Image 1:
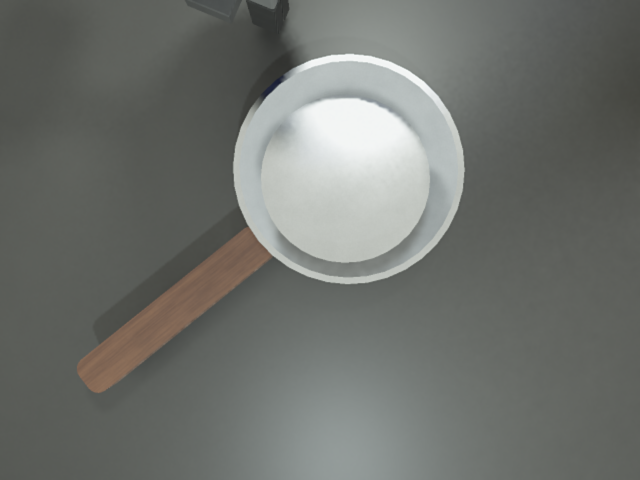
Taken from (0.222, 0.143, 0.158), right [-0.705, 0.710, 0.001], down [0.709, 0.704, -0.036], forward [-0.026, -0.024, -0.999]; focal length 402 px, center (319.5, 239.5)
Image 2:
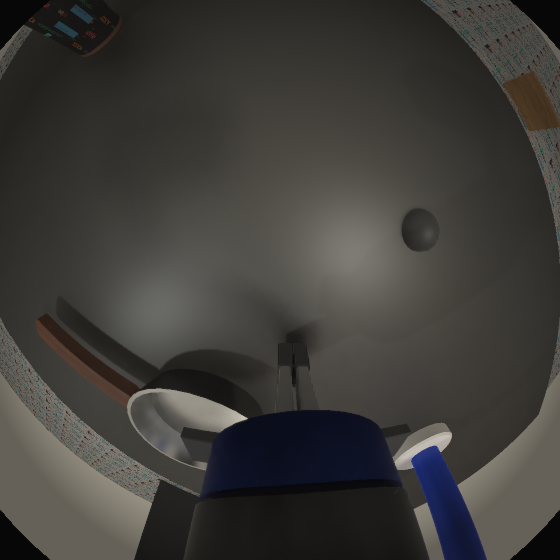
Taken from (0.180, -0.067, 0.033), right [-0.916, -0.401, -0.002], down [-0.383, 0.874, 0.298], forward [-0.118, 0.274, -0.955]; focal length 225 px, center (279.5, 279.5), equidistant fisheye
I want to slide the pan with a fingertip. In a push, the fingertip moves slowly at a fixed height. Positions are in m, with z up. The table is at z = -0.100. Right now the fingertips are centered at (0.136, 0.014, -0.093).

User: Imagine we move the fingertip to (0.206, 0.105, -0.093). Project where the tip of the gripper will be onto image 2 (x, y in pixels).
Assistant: (173, 397)

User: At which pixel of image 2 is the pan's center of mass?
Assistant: (189, 417)

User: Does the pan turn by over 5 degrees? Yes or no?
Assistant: Yes
